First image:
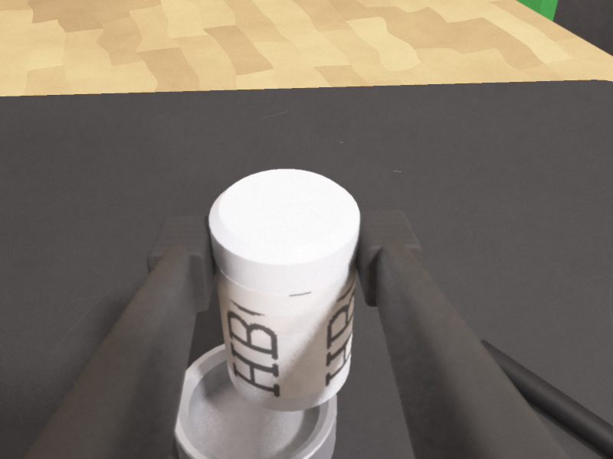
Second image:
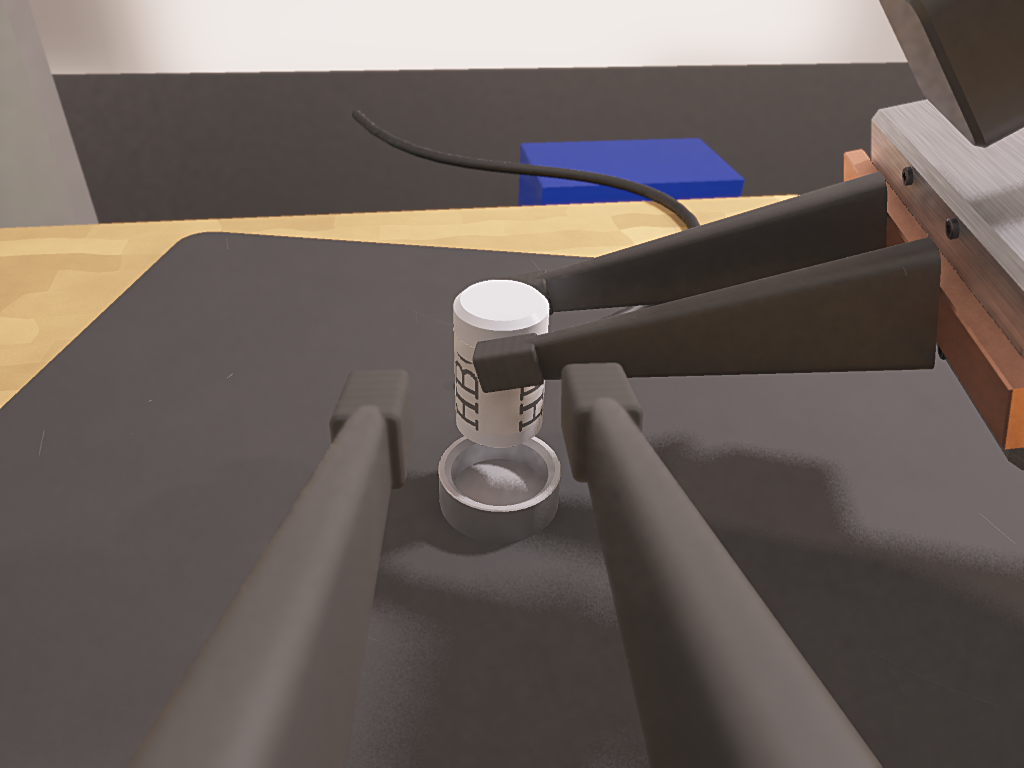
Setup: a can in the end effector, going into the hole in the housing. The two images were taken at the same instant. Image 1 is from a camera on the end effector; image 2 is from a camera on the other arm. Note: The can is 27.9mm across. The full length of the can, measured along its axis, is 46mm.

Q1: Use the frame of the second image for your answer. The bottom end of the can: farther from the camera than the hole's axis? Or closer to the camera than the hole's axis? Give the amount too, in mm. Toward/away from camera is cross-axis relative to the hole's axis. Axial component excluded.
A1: farther, 8.8 mm
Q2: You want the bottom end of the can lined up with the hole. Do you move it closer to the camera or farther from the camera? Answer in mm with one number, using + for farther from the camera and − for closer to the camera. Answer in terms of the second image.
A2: -8.8
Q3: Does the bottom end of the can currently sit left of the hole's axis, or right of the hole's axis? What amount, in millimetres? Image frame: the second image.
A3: left, 0.5 mm
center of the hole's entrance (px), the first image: (254, 399)
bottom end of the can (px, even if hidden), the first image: (289, 365)
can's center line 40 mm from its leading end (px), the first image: (285, 231)
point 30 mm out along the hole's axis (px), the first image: (246, 313)
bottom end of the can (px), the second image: (499, 424)
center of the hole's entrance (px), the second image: (499, 466)
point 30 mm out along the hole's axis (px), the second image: (501, 392)
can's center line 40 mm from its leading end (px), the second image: (501, 318)
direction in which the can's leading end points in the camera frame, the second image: [-0.03, 0.81, 0.59]
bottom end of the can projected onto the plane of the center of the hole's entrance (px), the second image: (498, 448)
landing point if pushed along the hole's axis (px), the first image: (290, 392)
